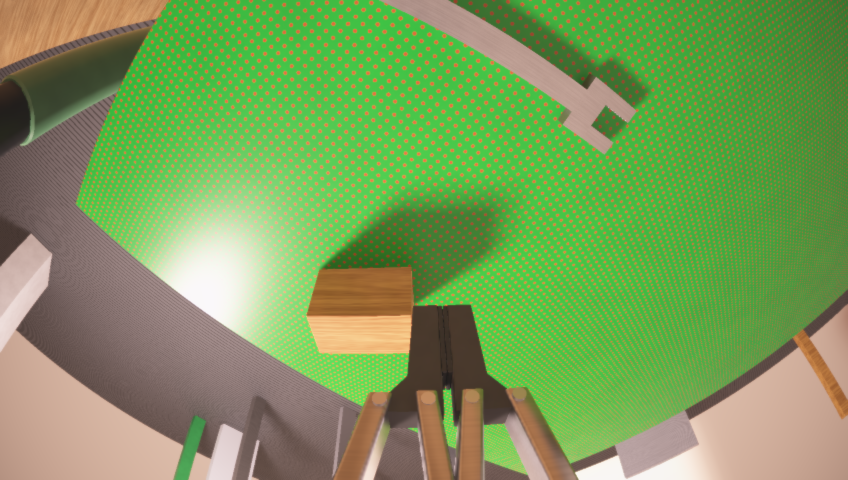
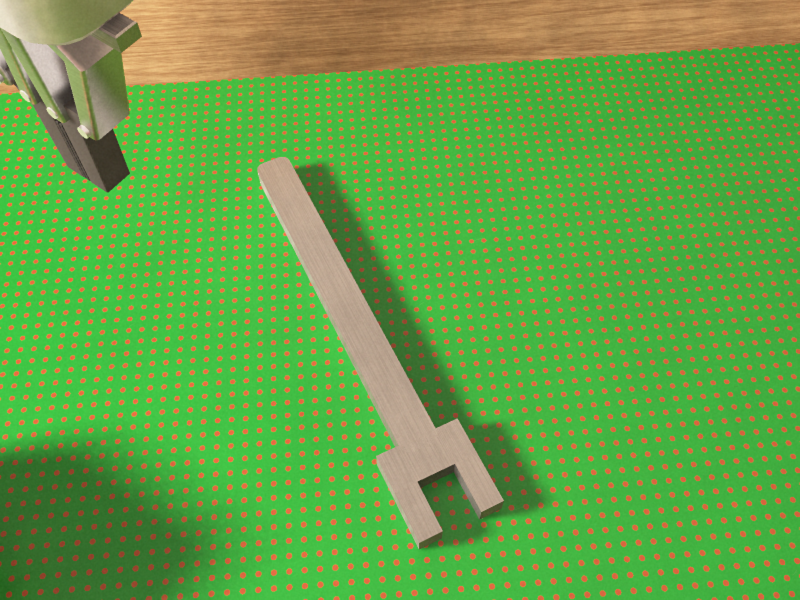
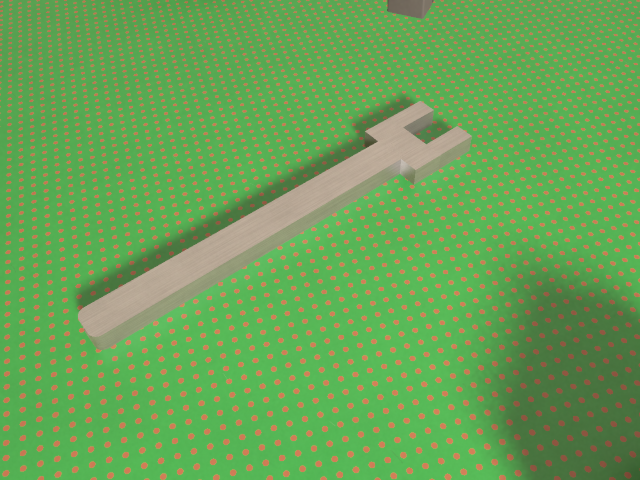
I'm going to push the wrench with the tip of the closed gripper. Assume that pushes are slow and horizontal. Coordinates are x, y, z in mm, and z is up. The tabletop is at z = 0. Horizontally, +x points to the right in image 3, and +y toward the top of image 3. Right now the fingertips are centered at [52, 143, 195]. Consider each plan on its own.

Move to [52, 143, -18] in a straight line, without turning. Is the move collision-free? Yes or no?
No

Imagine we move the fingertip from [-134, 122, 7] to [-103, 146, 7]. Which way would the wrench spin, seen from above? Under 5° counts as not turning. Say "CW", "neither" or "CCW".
neither

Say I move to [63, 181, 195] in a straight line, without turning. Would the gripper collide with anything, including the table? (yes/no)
no

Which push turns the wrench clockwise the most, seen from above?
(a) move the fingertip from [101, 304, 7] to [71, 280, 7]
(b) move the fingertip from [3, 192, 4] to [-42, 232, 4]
(b)

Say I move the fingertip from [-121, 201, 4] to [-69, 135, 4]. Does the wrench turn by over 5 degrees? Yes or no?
Yes

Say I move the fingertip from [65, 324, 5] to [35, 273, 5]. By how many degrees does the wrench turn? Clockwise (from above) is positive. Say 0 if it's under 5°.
0
